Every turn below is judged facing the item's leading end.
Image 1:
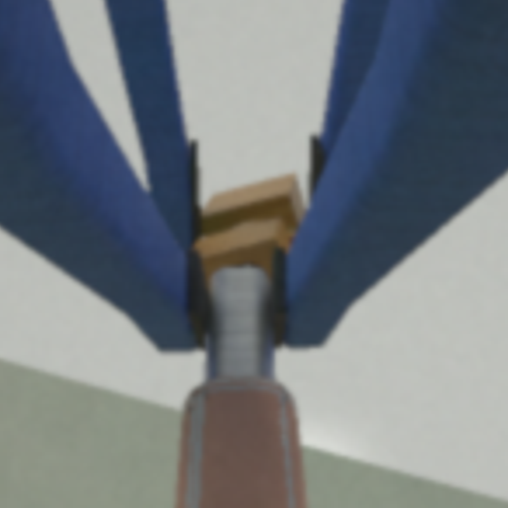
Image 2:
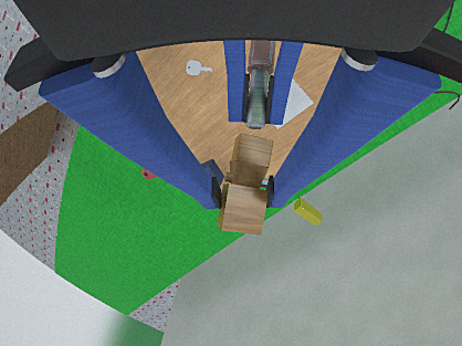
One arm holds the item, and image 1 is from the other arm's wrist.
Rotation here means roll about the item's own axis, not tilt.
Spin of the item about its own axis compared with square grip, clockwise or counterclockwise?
Counterclockwise

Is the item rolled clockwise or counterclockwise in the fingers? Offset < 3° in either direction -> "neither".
Counterclockwise
